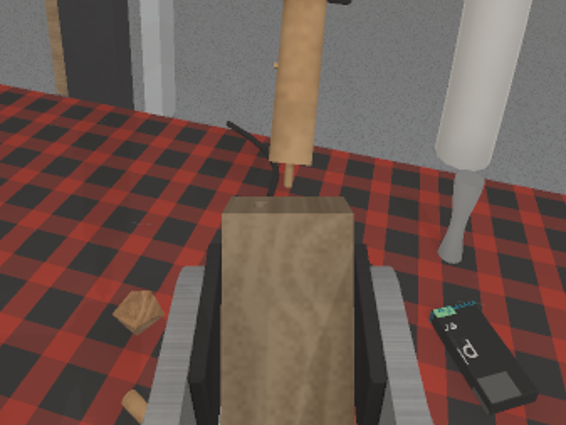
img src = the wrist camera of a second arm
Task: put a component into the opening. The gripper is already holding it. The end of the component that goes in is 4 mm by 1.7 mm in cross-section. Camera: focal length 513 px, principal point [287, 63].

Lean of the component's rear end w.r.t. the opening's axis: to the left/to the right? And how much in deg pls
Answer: 6° right
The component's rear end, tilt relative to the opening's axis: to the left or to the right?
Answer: Right
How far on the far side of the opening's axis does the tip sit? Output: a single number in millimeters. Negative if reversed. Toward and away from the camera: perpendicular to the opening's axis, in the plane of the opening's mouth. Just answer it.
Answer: +4.1
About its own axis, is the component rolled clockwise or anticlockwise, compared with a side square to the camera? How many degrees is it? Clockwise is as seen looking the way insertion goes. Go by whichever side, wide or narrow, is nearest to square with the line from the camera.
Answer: Can't tell exactly from this view: somewhere between 21° clockwise and 18° anticlockwise. I'd look again from closer, or from another side.
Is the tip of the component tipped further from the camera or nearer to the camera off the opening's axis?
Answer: Nearer
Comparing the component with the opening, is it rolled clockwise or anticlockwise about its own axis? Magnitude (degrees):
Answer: Can't tell exactly from this view: probably between 29° clockwise and 10° anticlockwise. A closer look or another angle would help.
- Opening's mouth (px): [260, 204]
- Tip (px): [287, 186]
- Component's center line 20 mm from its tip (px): [297, 86]
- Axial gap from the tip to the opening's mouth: 2.7 mm
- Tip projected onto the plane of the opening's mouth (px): [287, 200]
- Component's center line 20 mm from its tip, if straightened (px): [287, 85]
